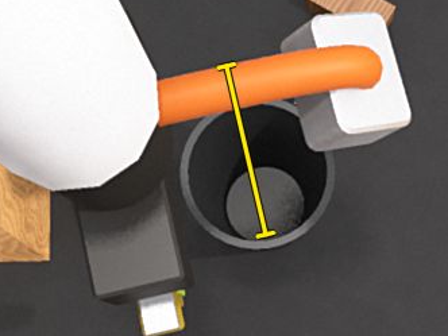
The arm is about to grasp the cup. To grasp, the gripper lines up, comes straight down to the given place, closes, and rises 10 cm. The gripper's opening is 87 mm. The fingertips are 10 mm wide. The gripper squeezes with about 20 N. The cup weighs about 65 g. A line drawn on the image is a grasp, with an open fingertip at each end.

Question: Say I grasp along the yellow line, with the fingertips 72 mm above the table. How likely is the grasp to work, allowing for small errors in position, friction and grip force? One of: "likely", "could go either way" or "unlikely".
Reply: unlikely
